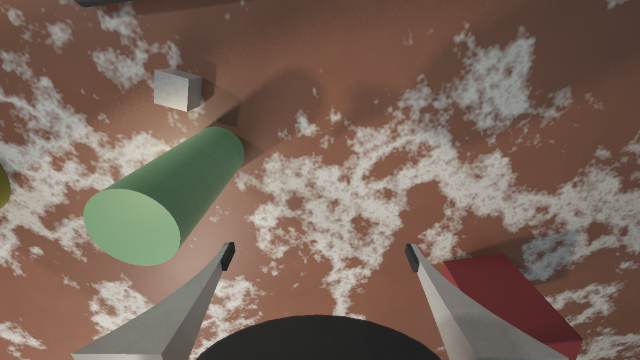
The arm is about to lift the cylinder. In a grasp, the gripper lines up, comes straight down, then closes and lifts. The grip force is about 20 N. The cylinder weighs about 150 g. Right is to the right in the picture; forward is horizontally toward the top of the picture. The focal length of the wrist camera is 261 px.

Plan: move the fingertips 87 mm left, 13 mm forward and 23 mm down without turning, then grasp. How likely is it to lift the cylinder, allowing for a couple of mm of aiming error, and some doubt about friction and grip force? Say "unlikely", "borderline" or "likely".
likely

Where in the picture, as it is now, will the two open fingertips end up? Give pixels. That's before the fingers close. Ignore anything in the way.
(101, 203) and (253, 204)

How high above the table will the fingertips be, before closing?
77 mm
